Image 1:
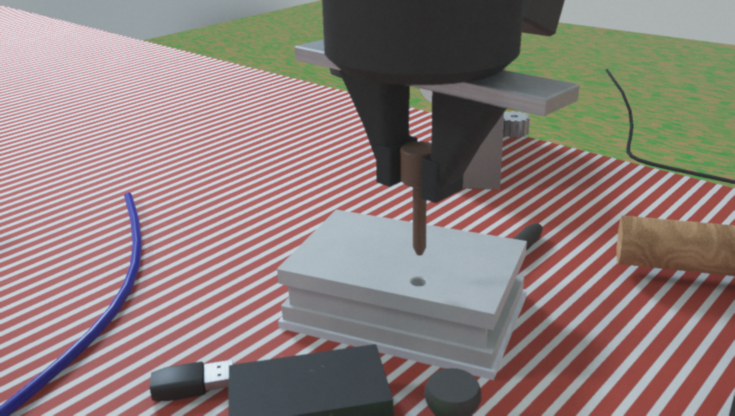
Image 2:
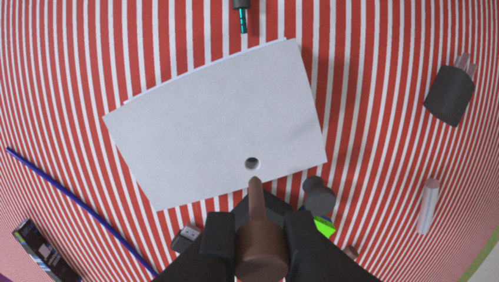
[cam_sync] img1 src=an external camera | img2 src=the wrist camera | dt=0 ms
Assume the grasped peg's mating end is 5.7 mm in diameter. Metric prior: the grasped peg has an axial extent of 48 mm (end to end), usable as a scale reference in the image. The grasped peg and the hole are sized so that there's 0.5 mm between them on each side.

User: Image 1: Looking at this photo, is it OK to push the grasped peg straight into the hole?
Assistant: Yes. It's lined up and straight, so slide it straight in.
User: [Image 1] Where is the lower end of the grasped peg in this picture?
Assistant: [419, 253]
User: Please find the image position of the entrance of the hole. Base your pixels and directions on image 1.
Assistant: [418, 281]
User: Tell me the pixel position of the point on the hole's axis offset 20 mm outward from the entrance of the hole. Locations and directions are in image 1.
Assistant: [418, 240]
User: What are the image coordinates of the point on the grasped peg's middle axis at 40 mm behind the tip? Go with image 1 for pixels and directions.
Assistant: [419, 166]
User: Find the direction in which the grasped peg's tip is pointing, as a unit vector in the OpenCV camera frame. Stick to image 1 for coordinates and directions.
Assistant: [0.03, 0.89, 0.45]
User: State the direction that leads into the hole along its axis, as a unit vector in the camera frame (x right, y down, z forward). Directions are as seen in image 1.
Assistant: [0.04, 0.89, 0.45]
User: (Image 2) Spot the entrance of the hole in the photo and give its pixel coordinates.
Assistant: [252, 164]
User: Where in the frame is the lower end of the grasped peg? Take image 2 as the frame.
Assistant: [254, 179]
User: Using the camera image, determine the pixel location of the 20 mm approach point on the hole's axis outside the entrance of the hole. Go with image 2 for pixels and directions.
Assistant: [254, 187]
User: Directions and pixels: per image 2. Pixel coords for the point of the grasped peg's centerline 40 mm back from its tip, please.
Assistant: [260, 251]
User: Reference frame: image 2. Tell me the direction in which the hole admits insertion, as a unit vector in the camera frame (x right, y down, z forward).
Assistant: [0.00, -0.40, 0.92]
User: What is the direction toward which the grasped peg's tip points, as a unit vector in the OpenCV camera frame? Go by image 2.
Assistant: [0.00, -0.40, 0.92]
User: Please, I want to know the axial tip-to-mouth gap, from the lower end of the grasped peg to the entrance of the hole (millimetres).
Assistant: 13.8 mm
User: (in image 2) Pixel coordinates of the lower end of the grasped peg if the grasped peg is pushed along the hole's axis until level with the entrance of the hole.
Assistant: [253, 163]
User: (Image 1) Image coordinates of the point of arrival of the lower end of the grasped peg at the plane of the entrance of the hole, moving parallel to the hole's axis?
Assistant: [419, 281]
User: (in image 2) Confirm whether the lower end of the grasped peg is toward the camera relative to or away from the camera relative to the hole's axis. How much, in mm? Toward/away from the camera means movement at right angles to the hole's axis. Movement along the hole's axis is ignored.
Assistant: Toward, 0.1 mm
